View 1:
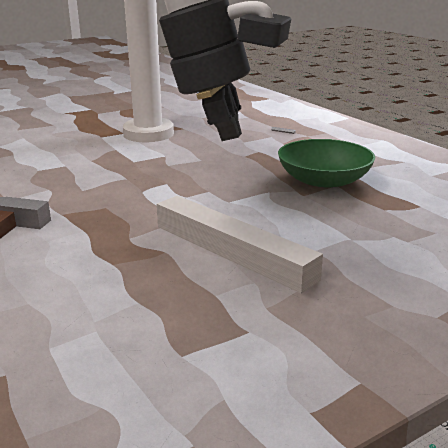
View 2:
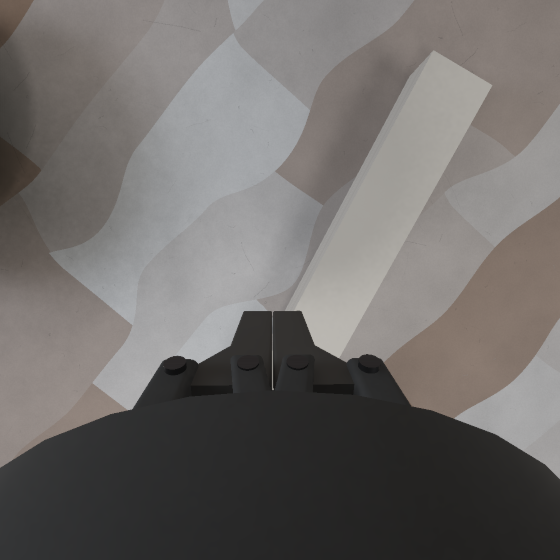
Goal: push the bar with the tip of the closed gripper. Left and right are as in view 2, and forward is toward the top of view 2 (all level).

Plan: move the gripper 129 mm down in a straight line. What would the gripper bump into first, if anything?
The bar
